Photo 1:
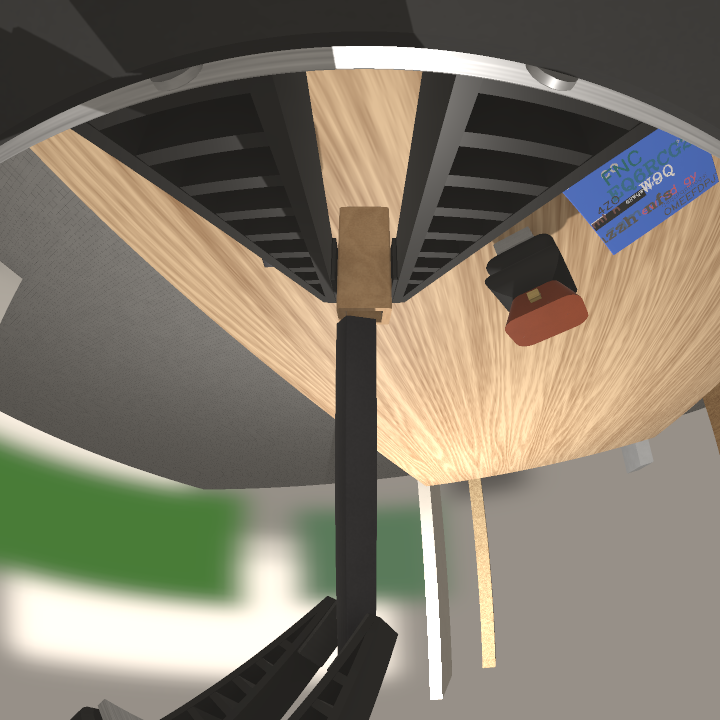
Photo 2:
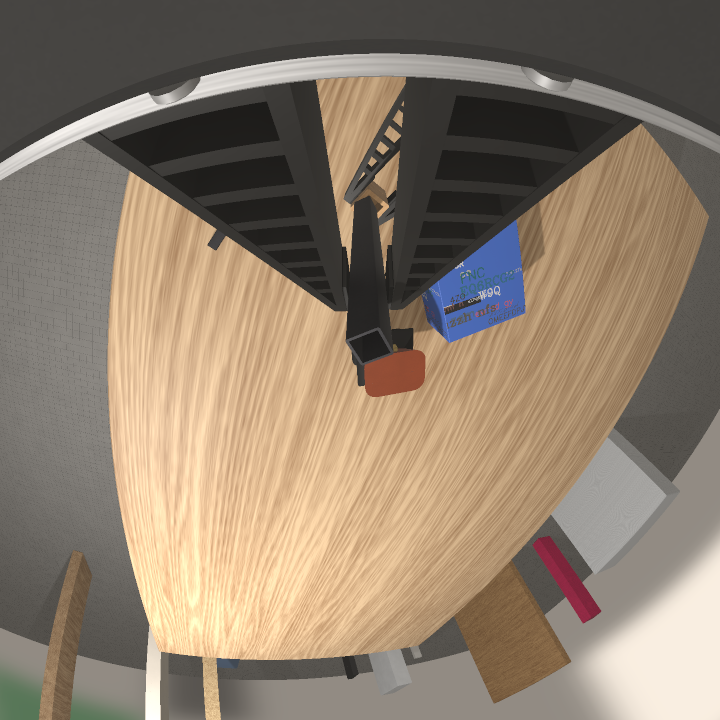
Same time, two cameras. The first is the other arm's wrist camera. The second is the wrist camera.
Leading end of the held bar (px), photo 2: (365, 206)
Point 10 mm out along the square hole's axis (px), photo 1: (364, 347)
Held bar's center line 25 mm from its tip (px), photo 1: (355, 400)
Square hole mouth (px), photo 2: (369, 207)

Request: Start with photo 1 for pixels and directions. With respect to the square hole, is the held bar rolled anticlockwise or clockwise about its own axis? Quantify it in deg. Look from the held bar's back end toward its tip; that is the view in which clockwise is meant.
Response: 23° clockwise
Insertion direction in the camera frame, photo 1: [0.00, -0.98, 0.20]

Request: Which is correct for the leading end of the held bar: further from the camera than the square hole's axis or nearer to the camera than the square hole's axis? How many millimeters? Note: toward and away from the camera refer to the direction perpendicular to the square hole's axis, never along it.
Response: 0.7 mm further
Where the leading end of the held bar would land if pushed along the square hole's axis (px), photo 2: (365, 205)
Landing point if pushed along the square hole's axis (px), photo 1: (356, 317)
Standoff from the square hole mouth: 1.4 mm
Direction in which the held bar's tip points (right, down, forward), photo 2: [-0.01, -0.65, 0.76]
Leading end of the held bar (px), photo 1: (356, 321)
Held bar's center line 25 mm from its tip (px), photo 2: (365, 219)
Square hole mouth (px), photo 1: (364, 316)

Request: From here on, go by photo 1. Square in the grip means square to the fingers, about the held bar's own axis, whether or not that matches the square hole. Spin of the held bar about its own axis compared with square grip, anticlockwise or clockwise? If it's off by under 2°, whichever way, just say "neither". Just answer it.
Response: Anticlockwise
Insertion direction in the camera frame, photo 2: [-0.01, -0.65, 0.76]

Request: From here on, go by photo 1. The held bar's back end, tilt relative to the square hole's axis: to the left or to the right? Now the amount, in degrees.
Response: 0°

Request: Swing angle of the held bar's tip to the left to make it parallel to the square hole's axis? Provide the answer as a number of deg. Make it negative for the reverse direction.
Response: 0

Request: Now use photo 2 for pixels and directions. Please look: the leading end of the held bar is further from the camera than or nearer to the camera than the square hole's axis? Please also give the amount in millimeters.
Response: 1.3 mm nearer

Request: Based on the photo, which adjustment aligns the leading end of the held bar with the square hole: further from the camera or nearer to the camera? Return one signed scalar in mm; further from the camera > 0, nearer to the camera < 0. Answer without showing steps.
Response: 1.3
